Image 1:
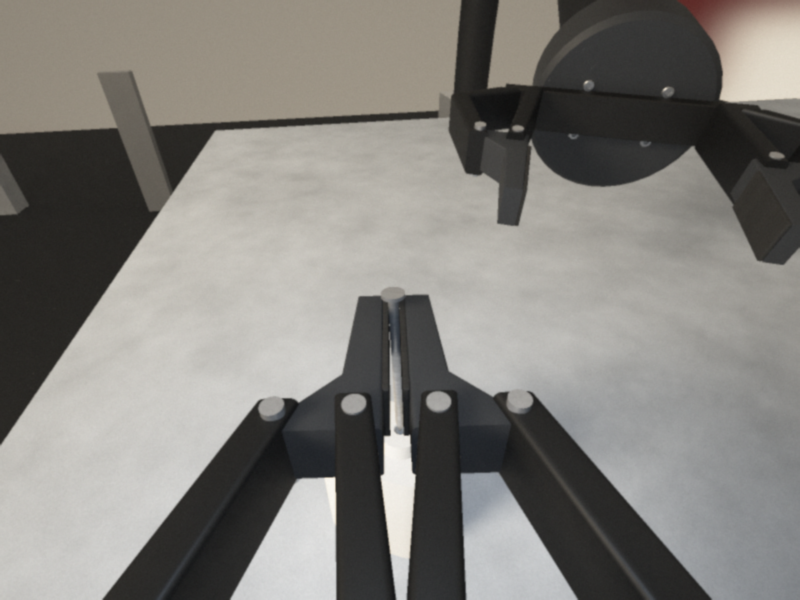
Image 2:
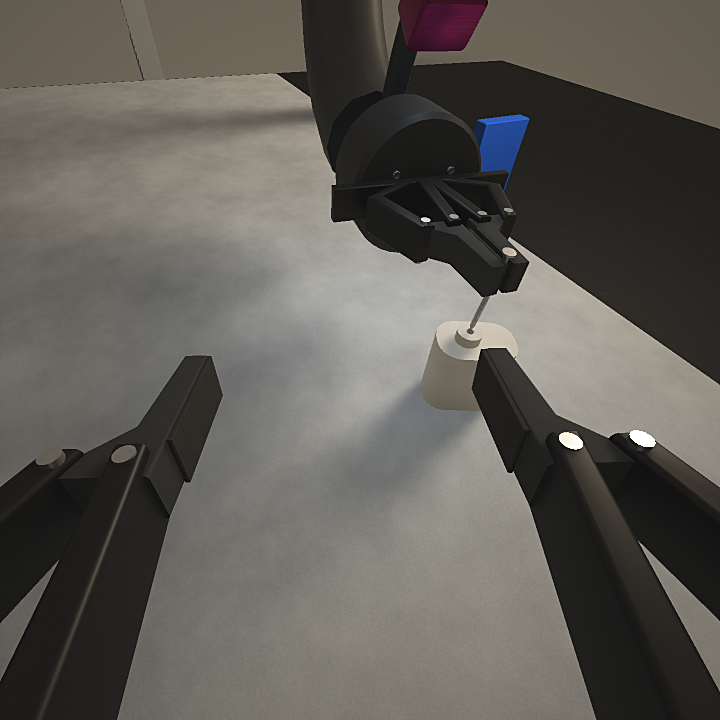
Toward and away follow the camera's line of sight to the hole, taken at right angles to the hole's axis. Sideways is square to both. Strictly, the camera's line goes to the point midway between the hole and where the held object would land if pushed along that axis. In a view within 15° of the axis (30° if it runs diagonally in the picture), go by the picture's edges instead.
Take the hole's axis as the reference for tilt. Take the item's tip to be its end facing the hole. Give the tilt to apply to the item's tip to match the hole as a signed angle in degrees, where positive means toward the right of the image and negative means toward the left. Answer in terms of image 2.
+4°
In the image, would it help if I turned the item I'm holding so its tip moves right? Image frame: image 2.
Yes
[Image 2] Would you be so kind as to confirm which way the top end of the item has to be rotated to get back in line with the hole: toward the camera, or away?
Away
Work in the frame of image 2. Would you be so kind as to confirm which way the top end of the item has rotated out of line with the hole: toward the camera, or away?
Toward
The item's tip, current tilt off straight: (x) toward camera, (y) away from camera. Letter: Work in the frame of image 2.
y
